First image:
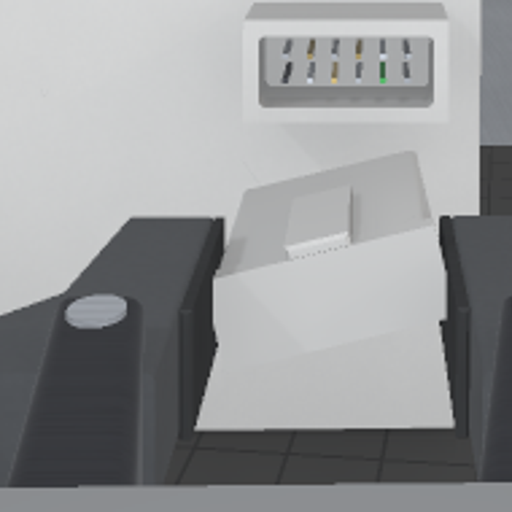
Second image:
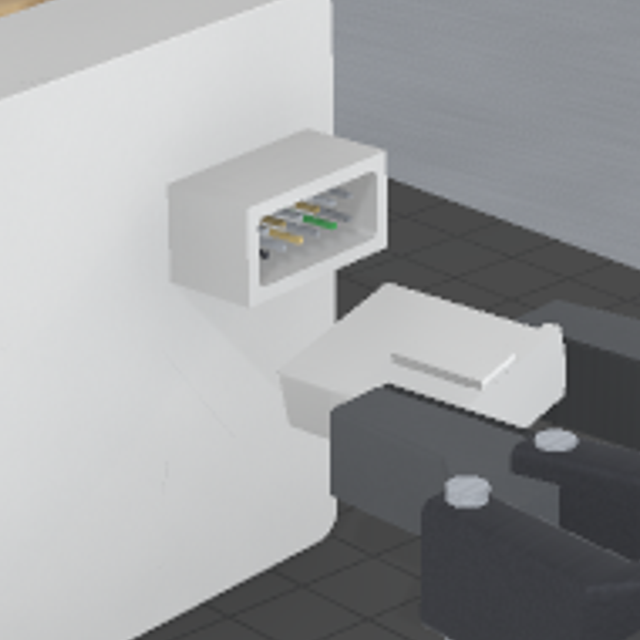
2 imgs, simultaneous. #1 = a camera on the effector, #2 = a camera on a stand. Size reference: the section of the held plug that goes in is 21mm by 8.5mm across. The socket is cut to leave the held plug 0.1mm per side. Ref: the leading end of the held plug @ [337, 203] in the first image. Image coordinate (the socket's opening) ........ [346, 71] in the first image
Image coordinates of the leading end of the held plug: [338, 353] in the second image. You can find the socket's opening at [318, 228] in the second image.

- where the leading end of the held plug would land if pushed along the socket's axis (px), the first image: [337, 193]
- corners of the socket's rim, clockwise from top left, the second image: [258, 219], [376, 169], [376, 237], [259, 289]
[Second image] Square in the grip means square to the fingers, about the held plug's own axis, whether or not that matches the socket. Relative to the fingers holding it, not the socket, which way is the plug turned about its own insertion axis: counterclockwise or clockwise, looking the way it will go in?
Counterclockwise
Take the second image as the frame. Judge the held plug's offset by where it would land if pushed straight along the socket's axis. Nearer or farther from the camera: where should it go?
nearer
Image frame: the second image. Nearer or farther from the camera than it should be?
farther
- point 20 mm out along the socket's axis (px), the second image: [450, 268]
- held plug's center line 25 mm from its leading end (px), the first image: [330, 296]
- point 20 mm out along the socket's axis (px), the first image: [342, 117]
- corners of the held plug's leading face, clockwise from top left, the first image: [241, 190], [415, 147], [431, 217], [258, 259]
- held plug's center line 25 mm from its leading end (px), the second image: [503, 408]
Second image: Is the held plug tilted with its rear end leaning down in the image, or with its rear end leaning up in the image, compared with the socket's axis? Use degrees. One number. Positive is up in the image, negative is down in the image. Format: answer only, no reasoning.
0
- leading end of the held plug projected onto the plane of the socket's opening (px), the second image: [315, 345]
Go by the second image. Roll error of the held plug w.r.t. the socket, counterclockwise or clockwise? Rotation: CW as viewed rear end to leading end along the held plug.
counterclockwise
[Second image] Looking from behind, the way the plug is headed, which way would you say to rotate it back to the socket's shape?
Clockwise.
